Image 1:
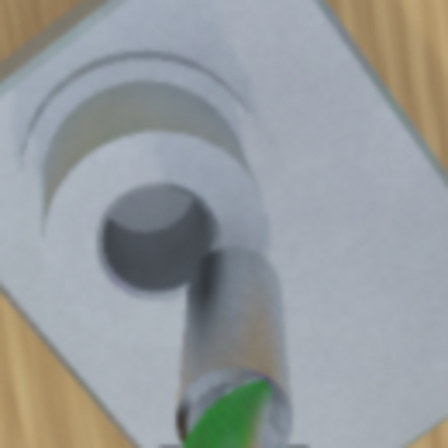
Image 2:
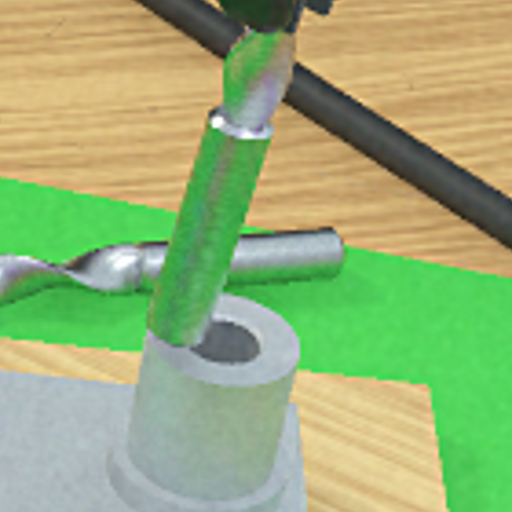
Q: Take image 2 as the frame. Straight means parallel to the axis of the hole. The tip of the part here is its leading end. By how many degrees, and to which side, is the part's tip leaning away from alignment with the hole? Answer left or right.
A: 5 degrees, left
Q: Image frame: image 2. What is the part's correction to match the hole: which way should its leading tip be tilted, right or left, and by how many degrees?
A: Right, 5 degrees
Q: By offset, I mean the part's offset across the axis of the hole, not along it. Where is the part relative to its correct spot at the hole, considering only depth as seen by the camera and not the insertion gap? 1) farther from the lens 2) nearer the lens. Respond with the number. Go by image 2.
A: 2
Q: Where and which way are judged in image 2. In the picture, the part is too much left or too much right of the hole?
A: Too much left
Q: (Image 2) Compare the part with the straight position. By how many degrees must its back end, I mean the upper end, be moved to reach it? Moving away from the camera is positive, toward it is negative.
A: -4°
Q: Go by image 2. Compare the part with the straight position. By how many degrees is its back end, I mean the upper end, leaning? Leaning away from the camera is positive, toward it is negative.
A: +4°
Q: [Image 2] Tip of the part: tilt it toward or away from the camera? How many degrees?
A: Away, 4°
